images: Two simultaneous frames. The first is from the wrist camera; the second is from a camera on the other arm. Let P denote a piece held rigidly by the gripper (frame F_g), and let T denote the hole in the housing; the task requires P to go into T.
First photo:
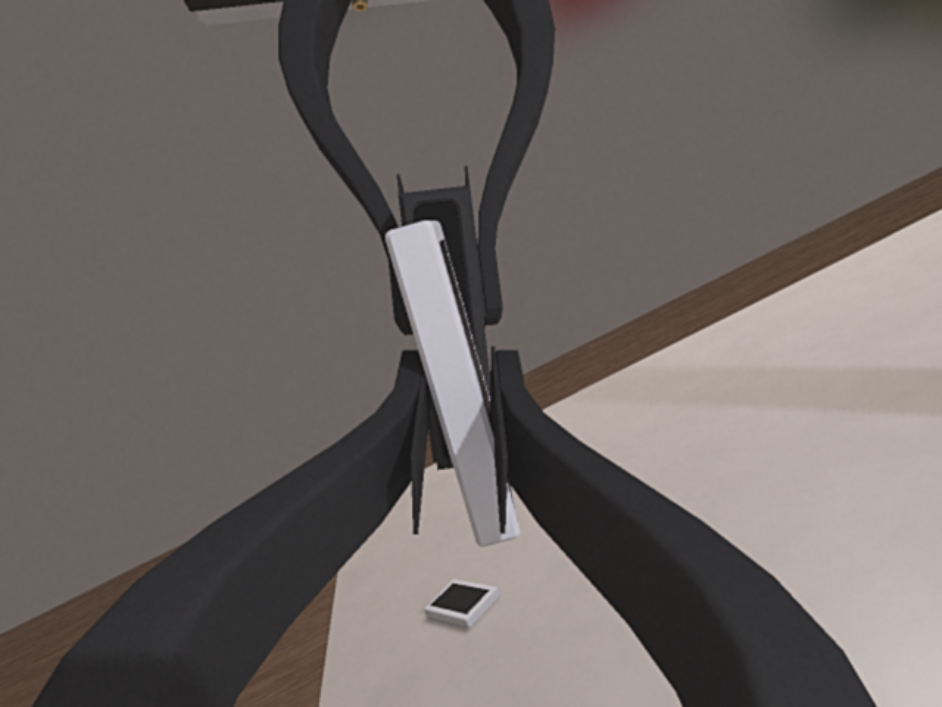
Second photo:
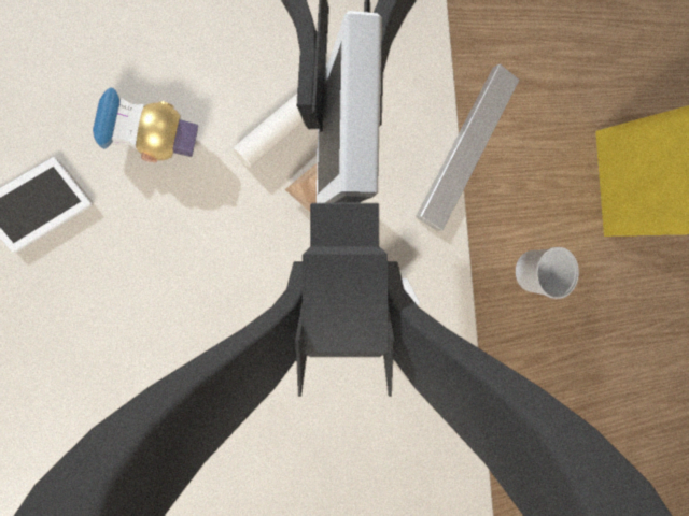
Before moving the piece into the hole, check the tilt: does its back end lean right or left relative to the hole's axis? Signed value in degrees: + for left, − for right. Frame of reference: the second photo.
-1.1
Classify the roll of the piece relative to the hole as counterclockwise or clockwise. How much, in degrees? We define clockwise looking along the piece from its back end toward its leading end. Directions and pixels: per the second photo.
Counterclockwise, 9.0°
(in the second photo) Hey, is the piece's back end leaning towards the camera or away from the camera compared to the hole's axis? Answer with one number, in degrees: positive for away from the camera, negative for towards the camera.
0.5
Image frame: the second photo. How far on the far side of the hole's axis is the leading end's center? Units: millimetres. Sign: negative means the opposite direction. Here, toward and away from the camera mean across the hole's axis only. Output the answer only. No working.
3
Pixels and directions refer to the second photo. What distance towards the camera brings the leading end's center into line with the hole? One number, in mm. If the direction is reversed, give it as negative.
3
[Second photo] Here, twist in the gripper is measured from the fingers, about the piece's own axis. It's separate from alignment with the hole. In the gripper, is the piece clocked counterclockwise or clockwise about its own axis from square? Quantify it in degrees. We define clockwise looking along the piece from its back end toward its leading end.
Counterclockwise, 15.7°
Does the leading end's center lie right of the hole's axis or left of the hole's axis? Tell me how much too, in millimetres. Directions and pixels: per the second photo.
Left, 1 mm
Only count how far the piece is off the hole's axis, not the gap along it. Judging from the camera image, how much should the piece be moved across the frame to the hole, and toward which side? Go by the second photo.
1 mm toward the right
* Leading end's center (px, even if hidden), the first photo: (457, 349)
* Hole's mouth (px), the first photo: (450, 335)
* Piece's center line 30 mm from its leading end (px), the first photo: (456, 379)
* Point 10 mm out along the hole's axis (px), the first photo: (450, 342)
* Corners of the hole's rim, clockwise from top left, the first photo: (411, 205), (456, 200), (486, 456), (444, 461)
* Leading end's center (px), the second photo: (340, 205)
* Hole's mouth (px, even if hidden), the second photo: (345, 210)
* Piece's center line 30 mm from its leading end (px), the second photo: (343, 95)
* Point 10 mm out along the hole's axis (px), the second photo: (345, 173)
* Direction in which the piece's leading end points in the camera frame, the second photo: [-0.02, 1.00, 0.02]
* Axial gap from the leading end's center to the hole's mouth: 2 mm
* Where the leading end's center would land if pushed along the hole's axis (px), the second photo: (340, 211)
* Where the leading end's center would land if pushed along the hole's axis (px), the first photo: (457, 348)
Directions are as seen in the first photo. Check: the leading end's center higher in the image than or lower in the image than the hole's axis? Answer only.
Lower
